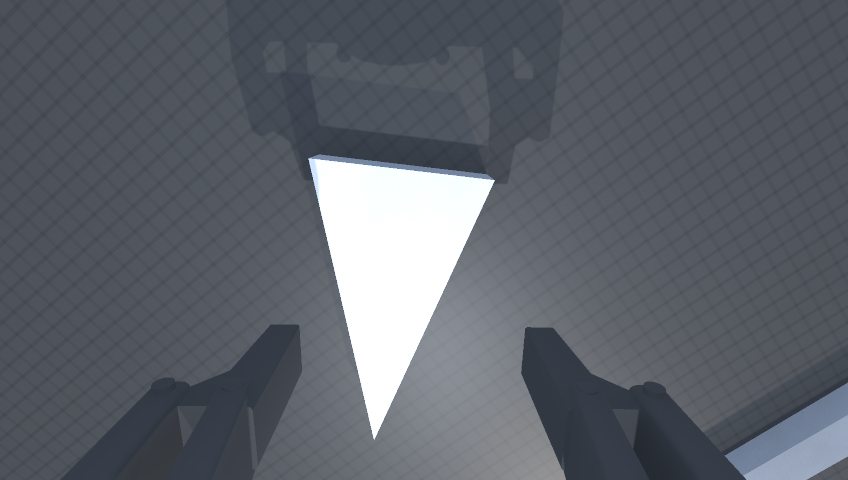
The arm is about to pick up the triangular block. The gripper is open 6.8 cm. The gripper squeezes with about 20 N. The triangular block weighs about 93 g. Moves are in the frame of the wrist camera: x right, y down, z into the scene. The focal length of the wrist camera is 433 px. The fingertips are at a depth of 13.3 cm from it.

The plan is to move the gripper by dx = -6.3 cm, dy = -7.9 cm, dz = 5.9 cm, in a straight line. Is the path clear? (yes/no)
no
